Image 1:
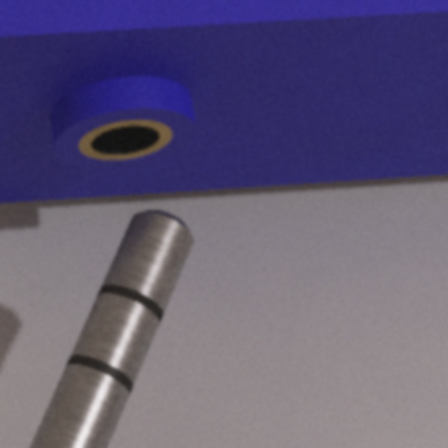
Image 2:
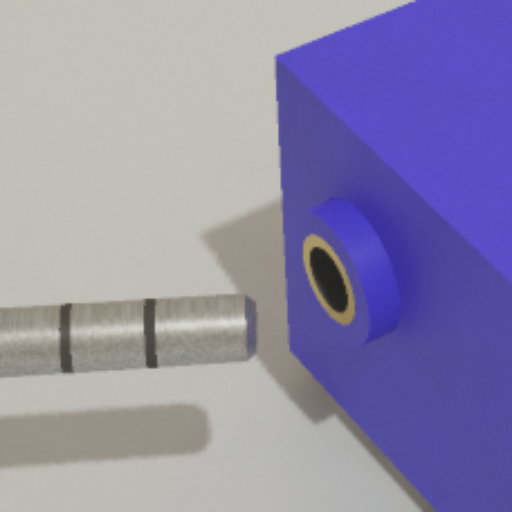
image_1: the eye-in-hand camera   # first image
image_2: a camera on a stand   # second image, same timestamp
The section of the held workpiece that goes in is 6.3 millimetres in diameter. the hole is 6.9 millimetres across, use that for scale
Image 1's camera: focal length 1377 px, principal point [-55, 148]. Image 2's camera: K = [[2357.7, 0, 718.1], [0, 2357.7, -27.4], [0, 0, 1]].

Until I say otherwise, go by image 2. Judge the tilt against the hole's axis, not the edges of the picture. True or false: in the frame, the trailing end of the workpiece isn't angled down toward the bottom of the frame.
True

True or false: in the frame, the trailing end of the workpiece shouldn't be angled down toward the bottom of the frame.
False

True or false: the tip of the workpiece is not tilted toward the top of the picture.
True

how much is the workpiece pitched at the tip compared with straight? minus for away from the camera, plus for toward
+21°

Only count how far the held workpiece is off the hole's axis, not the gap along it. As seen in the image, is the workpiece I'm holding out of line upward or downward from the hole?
downward

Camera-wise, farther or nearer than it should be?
Nearer

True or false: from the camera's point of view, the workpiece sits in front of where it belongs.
True
